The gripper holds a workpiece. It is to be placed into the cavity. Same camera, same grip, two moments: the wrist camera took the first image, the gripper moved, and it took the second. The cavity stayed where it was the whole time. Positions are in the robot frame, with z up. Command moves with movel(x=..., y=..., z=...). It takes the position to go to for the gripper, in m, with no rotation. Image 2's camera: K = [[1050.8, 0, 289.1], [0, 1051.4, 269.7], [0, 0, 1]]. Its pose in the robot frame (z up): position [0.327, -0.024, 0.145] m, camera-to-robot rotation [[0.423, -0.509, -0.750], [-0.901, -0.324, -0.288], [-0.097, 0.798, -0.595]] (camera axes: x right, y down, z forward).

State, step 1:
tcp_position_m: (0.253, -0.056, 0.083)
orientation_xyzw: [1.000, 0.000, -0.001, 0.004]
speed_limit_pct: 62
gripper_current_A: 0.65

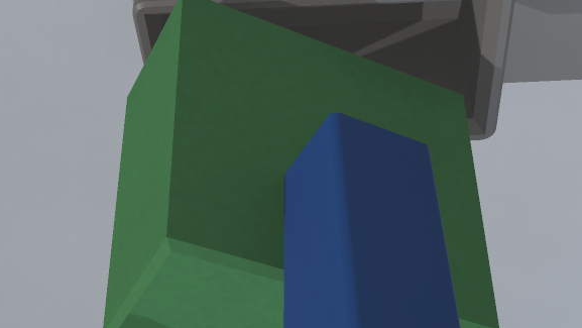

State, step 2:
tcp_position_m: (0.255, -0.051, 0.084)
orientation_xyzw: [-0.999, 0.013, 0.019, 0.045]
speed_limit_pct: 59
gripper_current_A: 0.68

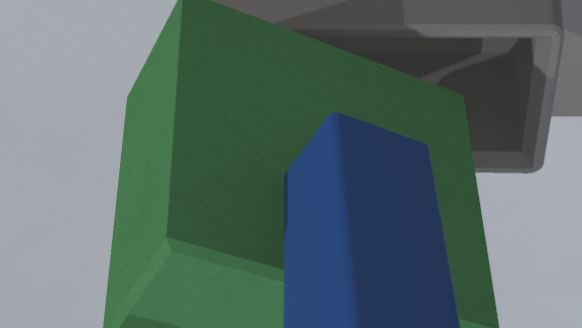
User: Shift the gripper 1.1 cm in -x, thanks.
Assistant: movel(x=0.244, y=-0.051, z=0.084)

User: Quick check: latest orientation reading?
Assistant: [-0.999, 0.013, 0.019, 0.045]

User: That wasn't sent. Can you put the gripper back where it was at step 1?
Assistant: movel(x=0.253, y=-0.056, z=0.083)
